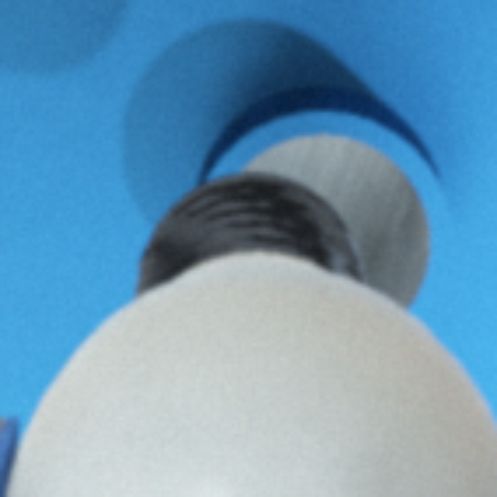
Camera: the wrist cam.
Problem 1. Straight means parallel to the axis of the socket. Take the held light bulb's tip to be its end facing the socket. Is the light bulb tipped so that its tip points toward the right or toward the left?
Its tip points toward the left.
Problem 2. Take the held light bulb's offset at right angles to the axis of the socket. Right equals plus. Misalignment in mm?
-5.7 mm
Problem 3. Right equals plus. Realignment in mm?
5.7 mm
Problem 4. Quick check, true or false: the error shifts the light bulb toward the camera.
True
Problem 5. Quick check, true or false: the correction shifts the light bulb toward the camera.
False
